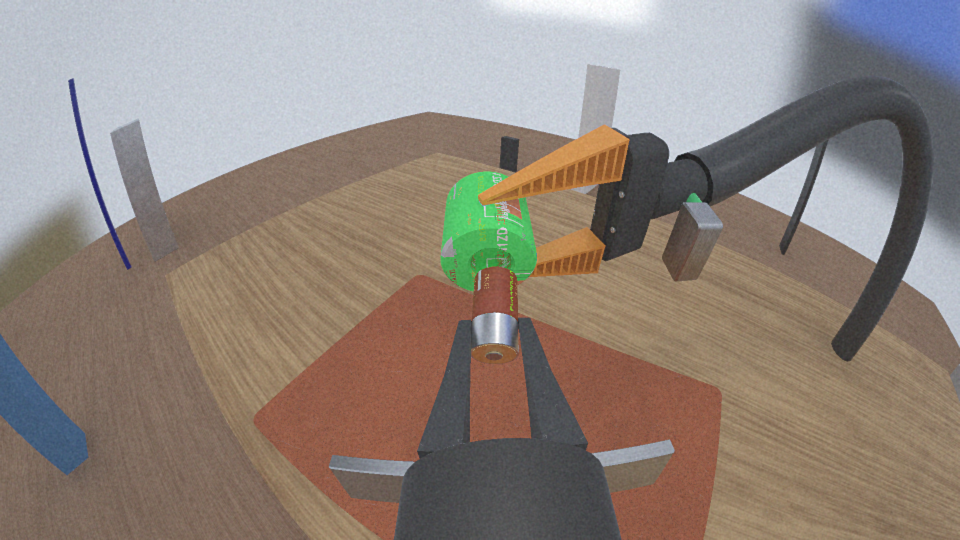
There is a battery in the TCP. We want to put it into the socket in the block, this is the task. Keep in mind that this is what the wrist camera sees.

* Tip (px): [495, 279]
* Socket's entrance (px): [491, 265]
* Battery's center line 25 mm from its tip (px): [495, 314]
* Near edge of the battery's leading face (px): [495, 266]
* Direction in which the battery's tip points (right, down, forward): [0.04, -0.78, 0.63]
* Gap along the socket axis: 12.3 mm
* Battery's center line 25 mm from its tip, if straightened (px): [497, 312]

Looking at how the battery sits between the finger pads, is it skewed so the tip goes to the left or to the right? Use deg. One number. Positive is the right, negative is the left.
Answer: +3

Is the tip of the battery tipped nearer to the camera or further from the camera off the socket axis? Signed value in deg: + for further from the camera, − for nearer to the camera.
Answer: -5

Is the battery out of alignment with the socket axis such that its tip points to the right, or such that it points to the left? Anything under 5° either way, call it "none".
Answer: none
